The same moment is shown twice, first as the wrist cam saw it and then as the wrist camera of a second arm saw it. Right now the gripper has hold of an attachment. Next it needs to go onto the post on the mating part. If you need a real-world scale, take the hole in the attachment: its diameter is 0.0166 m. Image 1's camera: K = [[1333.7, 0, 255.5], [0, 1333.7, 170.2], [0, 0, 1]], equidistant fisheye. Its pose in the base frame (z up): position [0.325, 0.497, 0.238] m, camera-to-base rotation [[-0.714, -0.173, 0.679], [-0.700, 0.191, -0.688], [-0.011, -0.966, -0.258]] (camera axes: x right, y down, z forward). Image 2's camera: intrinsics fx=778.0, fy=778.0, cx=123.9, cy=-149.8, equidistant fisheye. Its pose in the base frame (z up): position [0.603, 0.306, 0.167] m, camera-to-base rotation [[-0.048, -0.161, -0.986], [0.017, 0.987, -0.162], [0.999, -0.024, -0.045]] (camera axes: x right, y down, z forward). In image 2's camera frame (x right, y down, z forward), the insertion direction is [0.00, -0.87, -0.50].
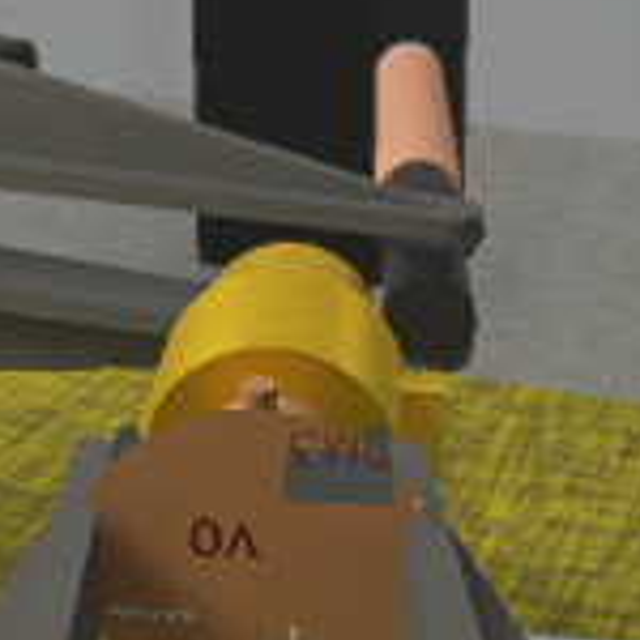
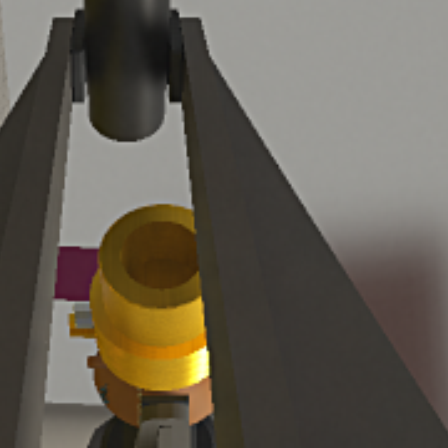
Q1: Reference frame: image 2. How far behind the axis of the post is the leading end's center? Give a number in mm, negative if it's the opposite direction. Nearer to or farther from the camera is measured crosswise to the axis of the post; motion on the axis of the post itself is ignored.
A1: -21
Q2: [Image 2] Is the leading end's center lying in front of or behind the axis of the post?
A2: in front
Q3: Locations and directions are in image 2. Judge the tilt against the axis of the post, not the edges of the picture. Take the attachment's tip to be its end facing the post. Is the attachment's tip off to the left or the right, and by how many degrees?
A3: The left, 2.1°
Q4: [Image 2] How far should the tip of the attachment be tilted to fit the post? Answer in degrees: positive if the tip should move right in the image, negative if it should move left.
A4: +2.1°
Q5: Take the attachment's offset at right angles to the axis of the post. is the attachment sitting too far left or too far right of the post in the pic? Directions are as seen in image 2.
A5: too far right
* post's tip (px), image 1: [428, 319]
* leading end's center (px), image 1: [290, 326]
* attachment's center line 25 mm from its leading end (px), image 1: [279, 398]
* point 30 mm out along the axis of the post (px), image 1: [434, 404]
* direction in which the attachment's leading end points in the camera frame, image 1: [0.08, -0.26, 0.96]
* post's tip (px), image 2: [126, 112]
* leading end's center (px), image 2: [162, 254]
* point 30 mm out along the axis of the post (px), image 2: [126, 196]
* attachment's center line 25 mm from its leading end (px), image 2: [162, 305]
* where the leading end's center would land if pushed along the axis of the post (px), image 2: [166, 198]
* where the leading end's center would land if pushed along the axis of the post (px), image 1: [298, 273]
